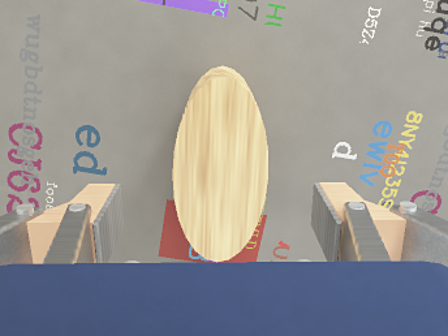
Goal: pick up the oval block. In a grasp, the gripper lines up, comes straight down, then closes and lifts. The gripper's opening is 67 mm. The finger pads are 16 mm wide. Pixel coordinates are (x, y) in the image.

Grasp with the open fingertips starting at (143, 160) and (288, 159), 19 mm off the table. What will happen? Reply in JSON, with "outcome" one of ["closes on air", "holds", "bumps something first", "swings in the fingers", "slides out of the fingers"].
{"outcome": "holds"}
